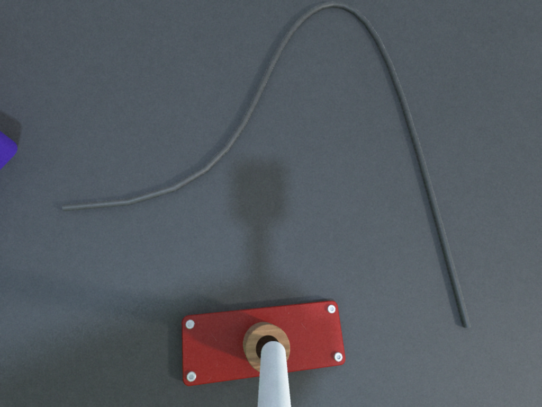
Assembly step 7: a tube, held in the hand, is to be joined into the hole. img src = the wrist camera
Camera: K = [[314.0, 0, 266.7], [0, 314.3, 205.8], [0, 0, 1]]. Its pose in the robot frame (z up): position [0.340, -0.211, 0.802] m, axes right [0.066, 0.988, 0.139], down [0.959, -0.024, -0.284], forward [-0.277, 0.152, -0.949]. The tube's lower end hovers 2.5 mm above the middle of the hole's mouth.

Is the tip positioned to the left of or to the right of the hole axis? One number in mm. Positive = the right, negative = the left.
2.8

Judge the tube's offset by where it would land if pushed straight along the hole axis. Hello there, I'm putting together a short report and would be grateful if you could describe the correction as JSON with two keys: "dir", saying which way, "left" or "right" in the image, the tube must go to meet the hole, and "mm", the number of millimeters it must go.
{"dir": "left", "mm": 2.8}

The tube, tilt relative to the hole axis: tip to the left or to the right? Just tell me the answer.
Right

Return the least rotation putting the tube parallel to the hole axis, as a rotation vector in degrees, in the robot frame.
[-10, -17, 0]

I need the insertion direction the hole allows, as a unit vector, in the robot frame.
[0.00, 0.00, -1.00]

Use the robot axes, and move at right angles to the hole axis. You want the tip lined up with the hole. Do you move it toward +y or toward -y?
-y

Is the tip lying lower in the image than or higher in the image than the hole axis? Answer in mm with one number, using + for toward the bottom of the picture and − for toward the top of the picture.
2.3

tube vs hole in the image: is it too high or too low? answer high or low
low

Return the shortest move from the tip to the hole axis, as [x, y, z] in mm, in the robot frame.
[-2.5, -2.6, 0.0]

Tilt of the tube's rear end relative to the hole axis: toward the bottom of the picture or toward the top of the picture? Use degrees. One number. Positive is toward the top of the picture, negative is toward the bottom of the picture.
-17.0

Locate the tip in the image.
(273, 353)

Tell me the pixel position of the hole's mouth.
(268, 348)

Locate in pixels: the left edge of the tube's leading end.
(261, 352)

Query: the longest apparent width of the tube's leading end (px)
24 px

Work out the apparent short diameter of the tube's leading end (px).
24 px

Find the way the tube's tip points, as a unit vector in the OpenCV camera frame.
[0.01, -0.01, 1.00]

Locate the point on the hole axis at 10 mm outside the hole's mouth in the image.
(270, 351)

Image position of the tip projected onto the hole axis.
(268, 349)
